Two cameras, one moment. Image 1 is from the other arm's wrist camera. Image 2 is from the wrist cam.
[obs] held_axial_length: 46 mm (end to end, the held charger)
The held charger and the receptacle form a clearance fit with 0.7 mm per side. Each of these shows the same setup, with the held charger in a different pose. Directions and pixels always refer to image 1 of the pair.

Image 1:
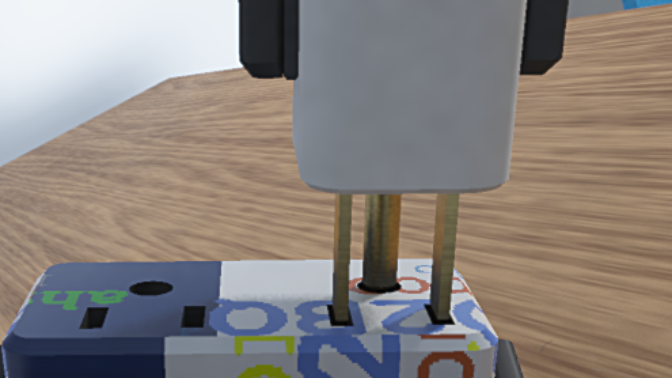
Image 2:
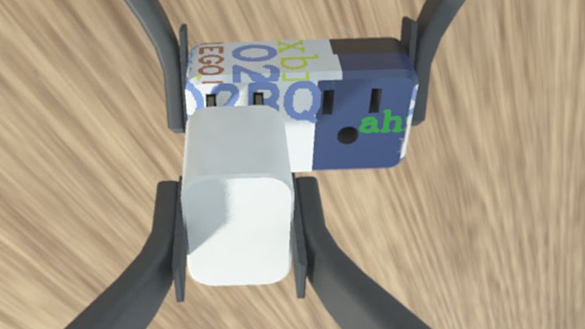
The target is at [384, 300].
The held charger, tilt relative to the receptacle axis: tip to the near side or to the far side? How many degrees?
0°
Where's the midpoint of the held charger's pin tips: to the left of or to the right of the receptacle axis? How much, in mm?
0.0 mm
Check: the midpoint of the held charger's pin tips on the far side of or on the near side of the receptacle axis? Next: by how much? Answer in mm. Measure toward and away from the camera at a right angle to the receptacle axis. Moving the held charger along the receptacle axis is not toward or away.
0.0 mm

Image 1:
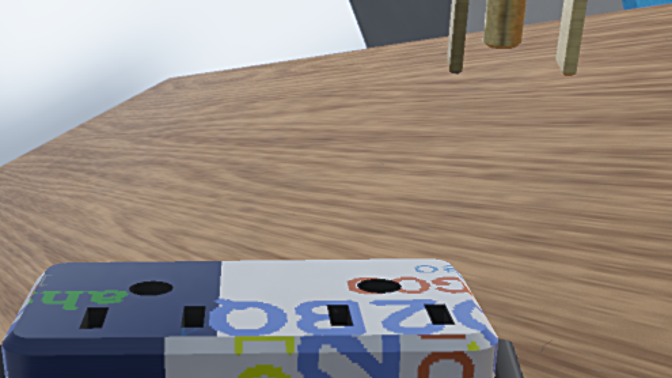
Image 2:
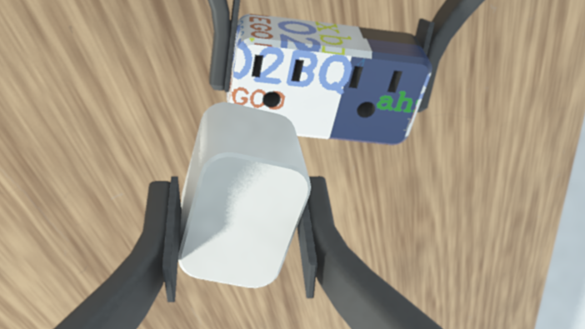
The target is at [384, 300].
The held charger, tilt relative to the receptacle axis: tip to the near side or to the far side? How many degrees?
Far side, 7°
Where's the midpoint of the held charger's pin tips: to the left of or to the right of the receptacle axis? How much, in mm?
Right, 12.9 mm
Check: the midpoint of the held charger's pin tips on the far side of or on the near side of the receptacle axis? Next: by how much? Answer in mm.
Far side, 4.1 mm

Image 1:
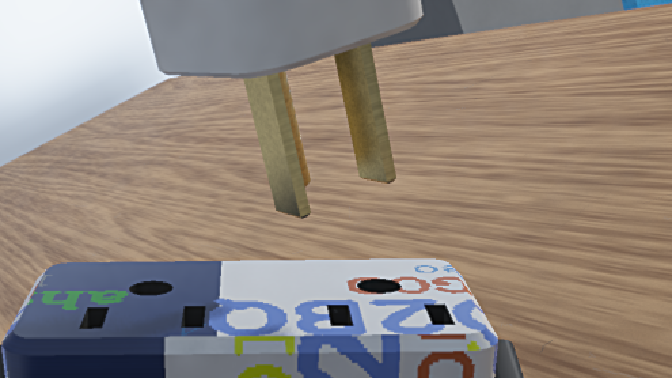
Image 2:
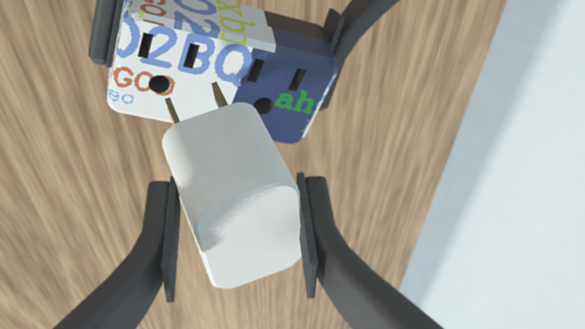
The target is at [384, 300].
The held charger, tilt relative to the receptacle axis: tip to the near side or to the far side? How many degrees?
Far side, 2°
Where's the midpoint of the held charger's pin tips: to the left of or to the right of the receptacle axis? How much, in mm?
Left, 9.4 mm
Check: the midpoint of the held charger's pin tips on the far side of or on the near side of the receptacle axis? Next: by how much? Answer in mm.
Far side, 2.0 mm
